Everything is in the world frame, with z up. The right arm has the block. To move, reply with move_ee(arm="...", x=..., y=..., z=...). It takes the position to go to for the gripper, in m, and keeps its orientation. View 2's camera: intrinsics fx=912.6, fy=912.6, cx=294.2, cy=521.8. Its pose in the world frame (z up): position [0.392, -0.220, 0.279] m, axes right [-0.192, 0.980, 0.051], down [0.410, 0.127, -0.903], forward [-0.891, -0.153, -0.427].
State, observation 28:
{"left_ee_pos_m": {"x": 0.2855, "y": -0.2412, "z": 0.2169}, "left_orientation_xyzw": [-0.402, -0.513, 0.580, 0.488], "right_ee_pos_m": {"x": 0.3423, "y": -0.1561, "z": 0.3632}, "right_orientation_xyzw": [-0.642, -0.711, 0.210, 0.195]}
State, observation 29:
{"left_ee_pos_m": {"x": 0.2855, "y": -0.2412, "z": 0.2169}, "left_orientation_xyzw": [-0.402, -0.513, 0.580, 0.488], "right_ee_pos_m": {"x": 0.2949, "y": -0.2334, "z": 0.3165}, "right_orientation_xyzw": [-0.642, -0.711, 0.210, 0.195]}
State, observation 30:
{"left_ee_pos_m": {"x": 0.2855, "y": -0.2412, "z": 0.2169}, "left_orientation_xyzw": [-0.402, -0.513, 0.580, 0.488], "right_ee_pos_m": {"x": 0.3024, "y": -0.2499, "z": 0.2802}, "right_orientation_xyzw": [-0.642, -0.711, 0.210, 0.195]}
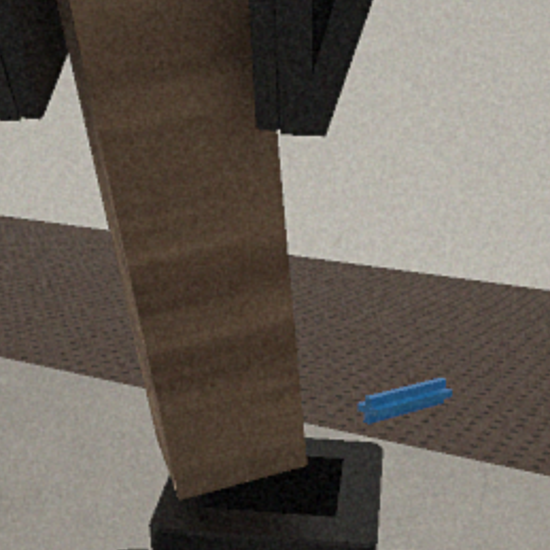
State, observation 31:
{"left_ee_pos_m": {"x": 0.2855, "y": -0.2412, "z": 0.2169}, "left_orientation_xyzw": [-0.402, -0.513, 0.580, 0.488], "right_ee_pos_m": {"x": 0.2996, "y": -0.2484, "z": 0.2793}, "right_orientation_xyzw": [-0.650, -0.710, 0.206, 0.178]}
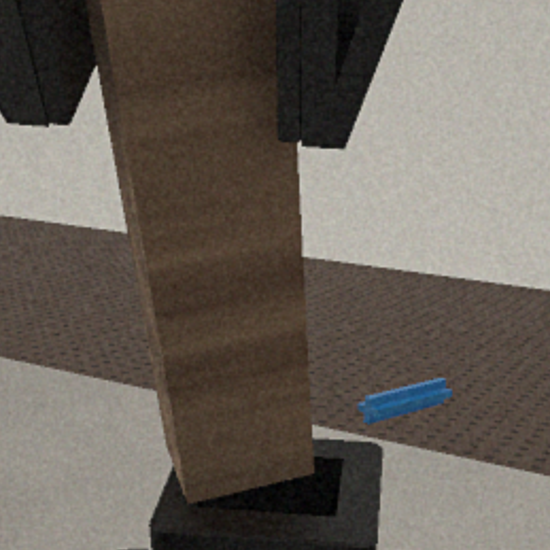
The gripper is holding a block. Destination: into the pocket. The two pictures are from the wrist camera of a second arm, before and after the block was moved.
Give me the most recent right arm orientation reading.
[-0.650, -0.710, 0.206, 0.178]

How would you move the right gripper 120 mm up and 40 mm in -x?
move_ee(arm="right", x=0.2596, y=-0.2484, z=0.3993)

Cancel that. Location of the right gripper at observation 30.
{"x": 0.3024, "y": -0.2499, "z": 0.2802}

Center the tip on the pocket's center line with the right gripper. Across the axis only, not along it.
move_ee(arm="right", x=0.3012, y=-0.2435, z=0.2790)
